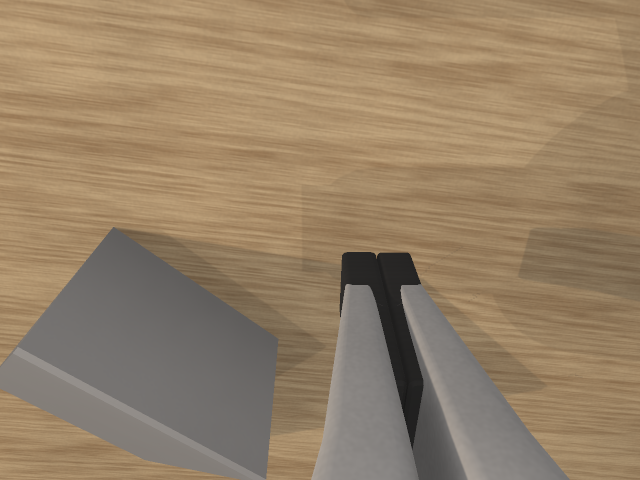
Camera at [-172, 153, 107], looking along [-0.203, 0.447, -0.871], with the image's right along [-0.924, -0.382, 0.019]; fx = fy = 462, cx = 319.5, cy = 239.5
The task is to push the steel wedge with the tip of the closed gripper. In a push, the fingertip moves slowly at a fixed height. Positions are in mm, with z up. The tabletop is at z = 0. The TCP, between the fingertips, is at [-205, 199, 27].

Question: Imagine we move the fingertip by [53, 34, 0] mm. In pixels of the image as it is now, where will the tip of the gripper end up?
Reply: [91, 327]

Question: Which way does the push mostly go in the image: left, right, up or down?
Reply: left

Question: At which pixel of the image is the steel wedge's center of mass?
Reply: [135, 376]

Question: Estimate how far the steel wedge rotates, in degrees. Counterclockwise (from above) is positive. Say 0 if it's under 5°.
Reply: 24

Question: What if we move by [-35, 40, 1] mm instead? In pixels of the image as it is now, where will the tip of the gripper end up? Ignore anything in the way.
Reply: [427, 443]

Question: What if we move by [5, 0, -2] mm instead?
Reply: [349, 268]
